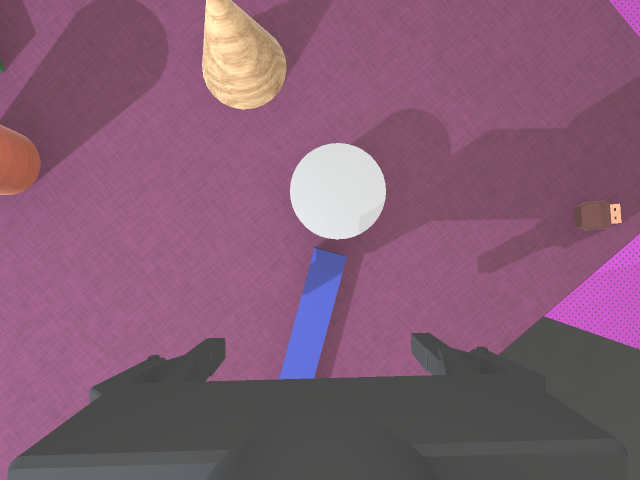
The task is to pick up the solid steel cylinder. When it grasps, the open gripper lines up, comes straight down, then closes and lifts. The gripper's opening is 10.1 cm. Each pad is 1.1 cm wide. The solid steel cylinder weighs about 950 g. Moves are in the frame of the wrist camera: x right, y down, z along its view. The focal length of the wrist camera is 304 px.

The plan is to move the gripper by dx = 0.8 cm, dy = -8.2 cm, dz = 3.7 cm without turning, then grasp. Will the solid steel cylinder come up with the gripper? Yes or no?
Yes

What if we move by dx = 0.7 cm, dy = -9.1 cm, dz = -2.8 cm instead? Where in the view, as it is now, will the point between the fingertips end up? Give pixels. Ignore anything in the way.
(333, 165)

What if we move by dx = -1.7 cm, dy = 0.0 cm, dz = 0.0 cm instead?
(287, 345)

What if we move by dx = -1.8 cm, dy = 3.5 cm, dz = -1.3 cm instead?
(282, 424)

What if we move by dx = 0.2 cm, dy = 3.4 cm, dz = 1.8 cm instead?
(321, 391)
